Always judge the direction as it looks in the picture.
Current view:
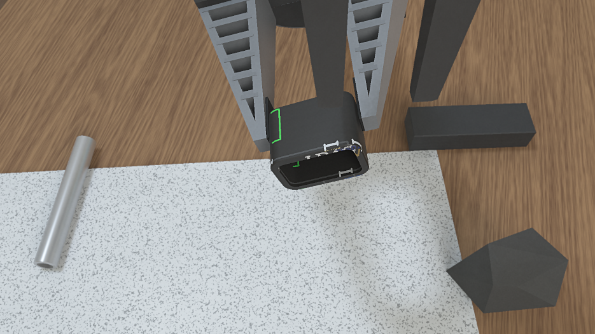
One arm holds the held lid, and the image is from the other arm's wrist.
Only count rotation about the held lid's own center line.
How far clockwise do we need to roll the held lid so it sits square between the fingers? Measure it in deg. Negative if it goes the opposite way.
4
